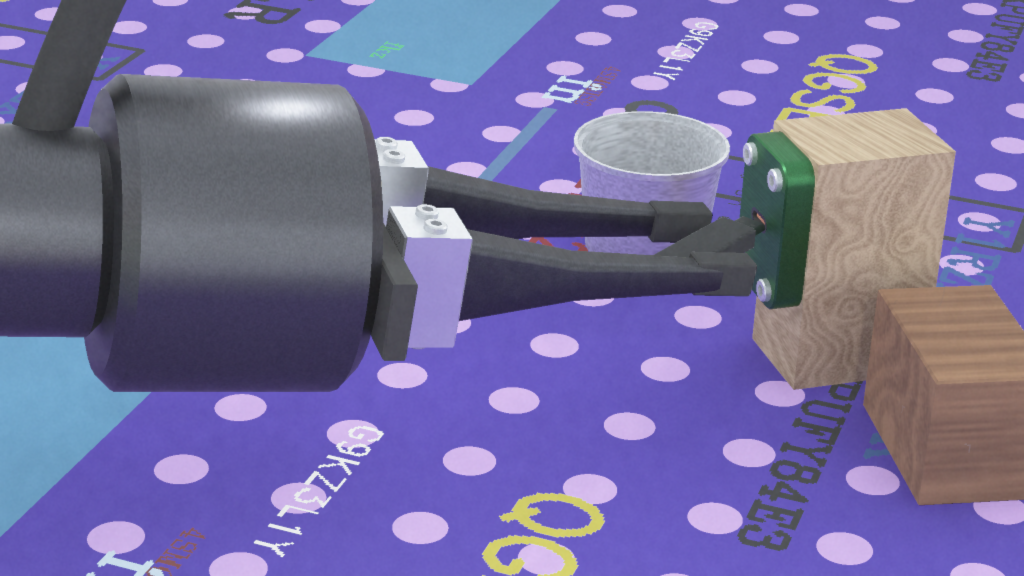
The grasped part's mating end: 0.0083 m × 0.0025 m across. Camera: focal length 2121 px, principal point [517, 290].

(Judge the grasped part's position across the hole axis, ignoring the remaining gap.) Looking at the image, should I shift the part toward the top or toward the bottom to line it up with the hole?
Shift it toward the top of the image.

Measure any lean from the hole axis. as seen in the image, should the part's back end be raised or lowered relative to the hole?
it should be raised.

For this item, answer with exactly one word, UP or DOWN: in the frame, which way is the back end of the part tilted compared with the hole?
DOWN

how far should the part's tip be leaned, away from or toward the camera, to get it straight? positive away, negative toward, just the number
-29°

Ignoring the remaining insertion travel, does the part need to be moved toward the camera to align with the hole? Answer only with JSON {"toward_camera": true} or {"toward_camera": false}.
{"toward_camera": false}

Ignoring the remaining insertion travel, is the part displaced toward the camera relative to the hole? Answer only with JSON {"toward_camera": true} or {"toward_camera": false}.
{"toward_camera": true}

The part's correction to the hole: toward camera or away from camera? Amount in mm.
Away from camera, 1.2 mm.
